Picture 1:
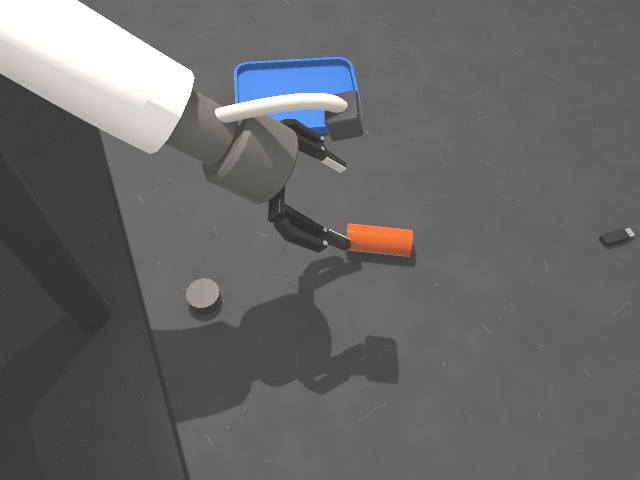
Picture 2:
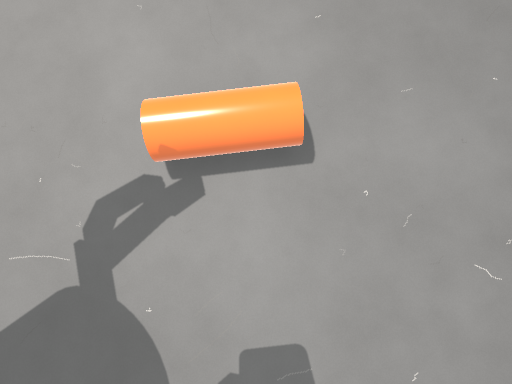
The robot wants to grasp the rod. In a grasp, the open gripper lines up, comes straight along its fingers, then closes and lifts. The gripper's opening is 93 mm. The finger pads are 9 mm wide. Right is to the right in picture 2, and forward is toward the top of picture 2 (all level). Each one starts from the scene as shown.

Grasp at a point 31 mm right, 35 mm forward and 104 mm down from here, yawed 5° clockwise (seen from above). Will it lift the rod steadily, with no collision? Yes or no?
Yes

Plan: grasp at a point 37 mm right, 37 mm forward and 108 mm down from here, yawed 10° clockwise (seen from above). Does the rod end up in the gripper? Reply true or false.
true

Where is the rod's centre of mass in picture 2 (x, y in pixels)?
(225, 122)

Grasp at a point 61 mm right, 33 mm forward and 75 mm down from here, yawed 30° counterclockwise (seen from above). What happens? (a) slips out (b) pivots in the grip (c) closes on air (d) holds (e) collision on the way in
c

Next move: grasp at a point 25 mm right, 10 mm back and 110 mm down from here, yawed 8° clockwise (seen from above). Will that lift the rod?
No.

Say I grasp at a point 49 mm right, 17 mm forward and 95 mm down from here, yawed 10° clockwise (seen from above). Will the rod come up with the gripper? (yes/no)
no

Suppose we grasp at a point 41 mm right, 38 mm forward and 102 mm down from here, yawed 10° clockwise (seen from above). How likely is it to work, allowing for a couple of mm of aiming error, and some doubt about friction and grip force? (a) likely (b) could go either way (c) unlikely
b

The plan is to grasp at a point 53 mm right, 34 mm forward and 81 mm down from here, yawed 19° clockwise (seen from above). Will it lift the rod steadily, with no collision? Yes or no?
No

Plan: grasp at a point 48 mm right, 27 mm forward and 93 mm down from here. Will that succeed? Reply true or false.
false

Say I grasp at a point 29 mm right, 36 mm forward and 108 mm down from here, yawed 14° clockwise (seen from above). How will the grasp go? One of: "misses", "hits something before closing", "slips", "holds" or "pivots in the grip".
holds
